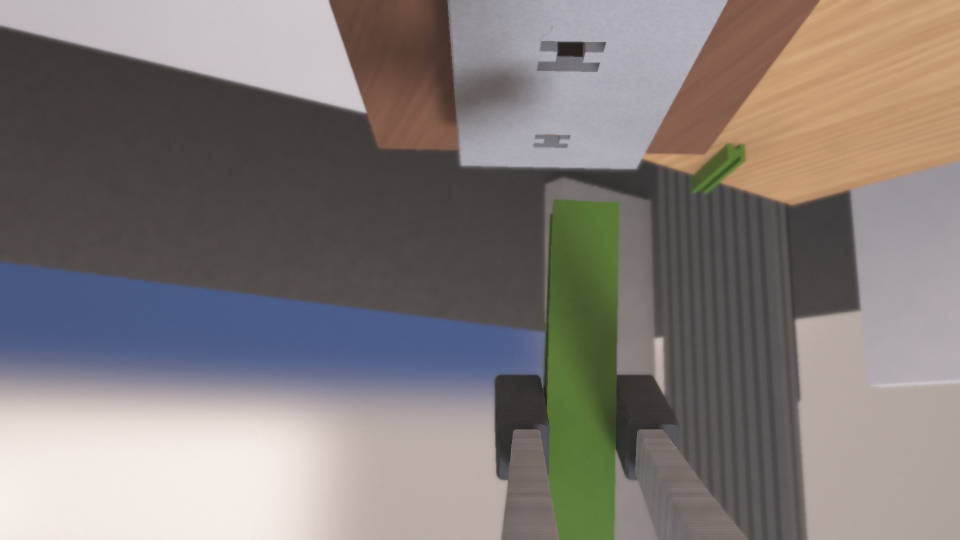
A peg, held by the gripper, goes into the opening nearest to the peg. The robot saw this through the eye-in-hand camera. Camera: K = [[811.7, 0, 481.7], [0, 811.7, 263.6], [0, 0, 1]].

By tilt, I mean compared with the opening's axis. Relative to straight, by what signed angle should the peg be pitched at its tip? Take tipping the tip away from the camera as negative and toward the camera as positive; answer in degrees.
+2°

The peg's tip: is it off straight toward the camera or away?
Away, by 2°.

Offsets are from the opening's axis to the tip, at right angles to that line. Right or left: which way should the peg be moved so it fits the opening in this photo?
left

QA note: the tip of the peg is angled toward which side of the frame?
Right

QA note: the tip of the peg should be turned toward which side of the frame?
Left
